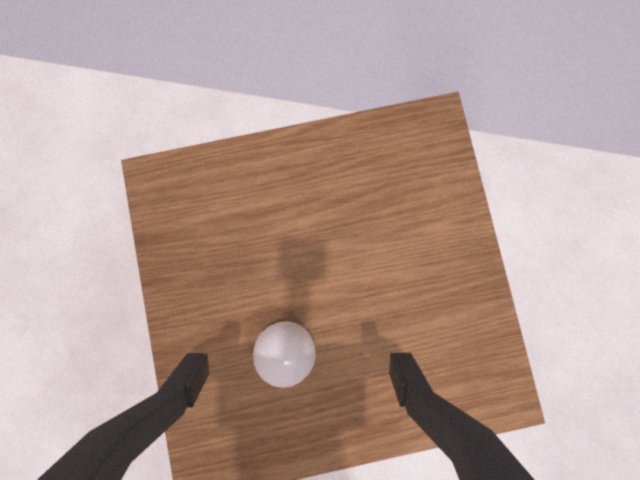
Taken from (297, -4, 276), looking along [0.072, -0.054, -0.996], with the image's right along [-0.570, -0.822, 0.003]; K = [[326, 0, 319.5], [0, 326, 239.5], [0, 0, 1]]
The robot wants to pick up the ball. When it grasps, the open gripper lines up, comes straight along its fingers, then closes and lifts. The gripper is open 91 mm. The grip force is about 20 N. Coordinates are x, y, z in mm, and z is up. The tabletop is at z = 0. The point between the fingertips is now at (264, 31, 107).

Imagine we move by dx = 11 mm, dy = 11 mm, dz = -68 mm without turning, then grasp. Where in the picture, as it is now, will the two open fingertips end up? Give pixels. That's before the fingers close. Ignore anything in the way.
(219, 332) and (347, 331)

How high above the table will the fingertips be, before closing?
38 mm

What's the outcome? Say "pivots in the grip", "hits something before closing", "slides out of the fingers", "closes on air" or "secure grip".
slides out of the fingers

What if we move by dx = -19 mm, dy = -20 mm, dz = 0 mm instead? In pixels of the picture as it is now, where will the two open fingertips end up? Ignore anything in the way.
(261, 371) and (442, 371)

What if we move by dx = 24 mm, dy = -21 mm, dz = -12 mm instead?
(224, 296) and (389, 296)

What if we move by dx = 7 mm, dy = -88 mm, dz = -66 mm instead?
(336, 256) and (462, 256)

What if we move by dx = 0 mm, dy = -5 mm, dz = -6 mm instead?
(220, 354) and (394, 354)

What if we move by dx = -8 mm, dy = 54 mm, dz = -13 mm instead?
(139, 429) and (310, 428)

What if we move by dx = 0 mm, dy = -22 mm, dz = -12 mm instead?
(249, 333) and (416, 333)

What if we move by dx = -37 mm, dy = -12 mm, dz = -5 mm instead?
(270, 408) and (447, 407)

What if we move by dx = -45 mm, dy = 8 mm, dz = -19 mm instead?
(252, 431) and (418, 431)
